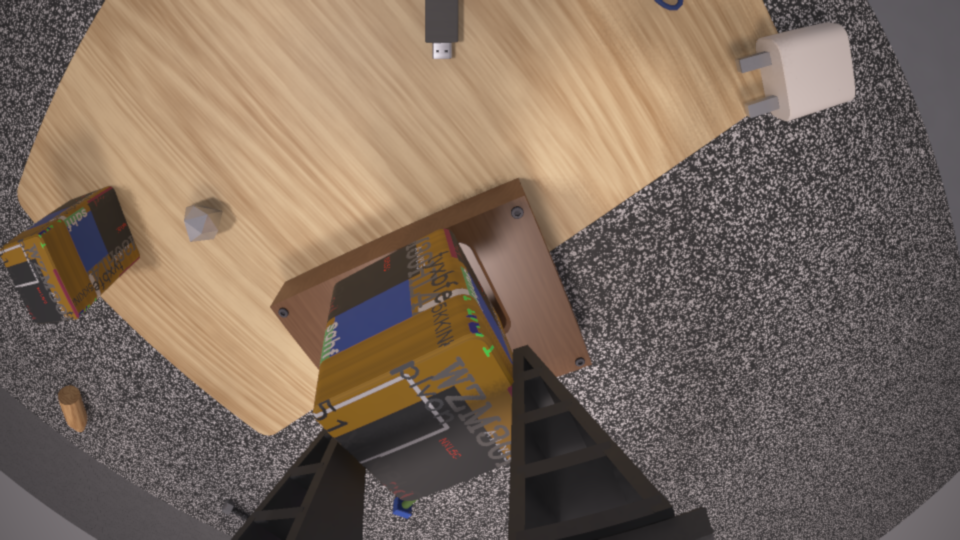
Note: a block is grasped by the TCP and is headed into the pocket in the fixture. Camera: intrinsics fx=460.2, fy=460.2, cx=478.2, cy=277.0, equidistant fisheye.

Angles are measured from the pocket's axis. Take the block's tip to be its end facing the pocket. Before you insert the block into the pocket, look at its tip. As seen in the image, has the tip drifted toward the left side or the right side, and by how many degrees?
The left side, 8 degrees
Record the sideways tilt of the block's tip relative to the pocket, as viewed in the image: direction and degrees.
Left, 8°
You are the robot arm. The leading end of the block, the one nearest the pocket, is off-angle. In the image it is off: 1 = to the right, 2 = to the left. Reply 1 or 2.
2
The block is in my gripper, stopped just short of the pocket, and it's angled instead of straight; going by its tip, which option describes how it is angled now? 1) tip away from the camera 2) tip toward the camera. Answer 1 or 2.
1
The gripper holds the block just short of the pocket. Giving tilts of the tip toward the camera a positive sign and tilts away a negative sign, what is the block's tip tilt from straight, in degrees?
-3°
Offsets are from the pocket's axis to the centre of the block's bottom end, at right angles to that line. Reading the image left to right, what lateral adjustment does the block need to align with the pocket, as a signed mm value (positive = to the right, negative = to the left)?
+7.9 mm
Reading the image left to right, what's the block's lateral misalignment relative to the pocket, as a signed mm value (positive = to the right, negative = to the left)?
-7.9 mm
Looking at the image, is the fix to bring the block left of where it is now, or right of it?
The fix is to bring it right.
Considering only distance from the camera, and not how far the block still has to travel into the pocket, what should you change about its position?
Move it farther from the camera
